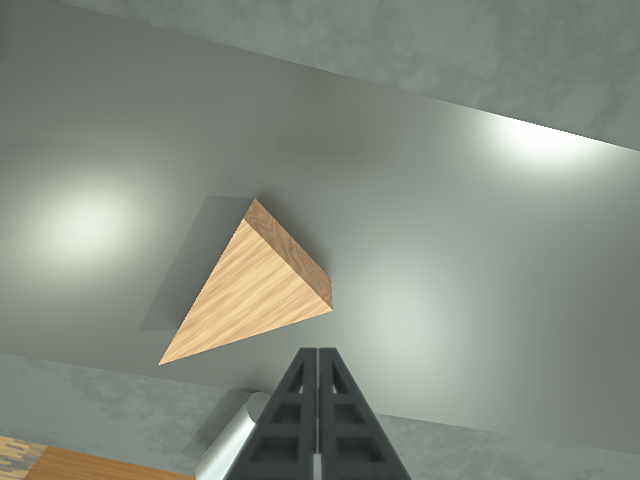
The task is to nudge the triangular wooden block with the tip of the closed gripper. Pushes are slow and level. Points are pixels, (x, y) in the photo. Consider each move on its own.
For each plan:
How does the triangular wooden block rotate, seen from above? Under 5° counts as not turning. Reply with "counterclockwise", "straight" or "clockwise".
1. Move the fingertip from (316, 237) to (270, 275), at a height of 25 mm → straight
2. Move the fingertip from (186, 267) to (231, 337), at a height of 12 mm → counterclockwise
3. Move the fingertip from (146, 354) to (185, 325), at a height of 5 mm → straight
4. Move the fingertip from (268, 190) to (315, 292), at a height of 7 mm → clockwise
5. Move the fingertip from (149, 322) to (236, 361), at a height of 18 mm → counterclockwise
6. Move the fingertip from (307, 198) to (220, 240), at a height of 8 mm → counterclockwise
